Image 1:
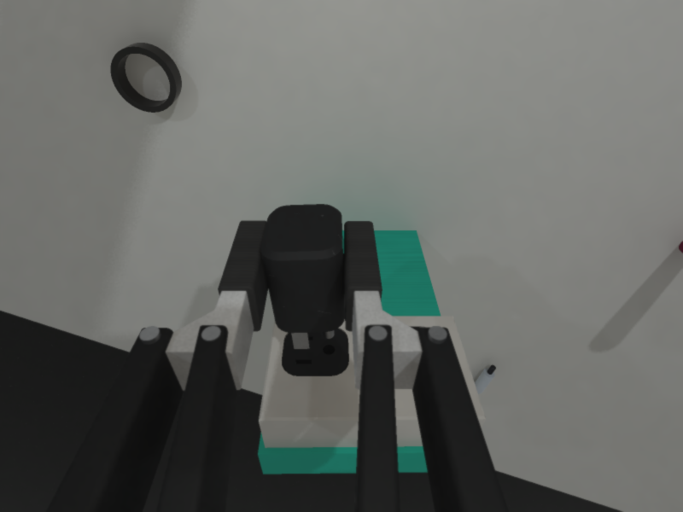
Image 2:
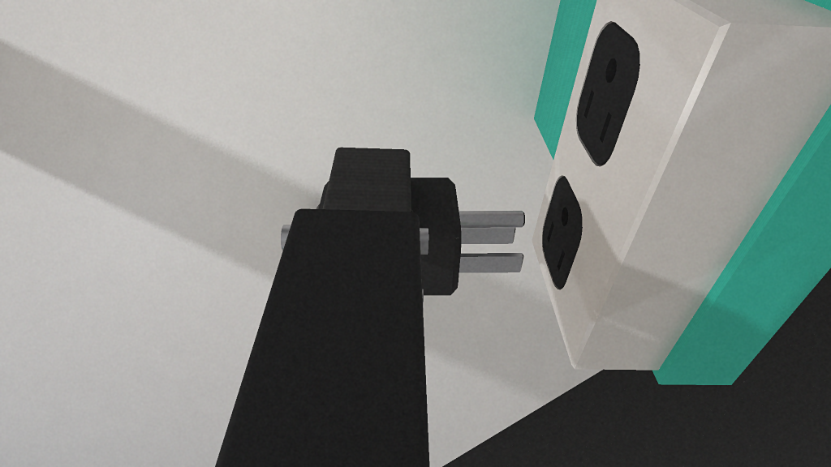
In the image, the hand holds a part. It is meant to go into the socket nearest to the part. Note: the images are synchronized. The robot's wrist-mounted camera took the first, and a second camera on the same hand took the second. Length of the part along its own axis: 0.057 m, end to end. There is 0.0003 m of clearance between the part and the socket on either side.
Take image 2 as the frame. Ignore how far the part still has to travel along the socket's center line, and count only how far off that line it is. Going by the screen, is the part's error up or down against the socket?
The error is down on the screen.

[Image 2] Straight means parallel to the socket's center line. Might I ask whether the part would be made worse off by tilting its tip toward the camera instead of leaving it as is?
Yes

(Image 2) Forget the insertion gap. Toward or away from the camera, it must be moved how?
Away from the camera

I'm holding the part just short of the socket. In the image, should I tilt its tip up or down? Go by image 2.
Down

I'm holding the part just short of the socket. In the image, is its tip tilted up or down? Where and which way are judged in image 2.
Up

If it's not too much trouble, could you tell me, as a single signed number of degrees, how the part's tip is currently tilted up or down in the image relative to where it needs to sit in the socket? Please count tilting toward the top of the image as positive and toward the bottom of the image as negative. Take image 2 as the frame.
+2°
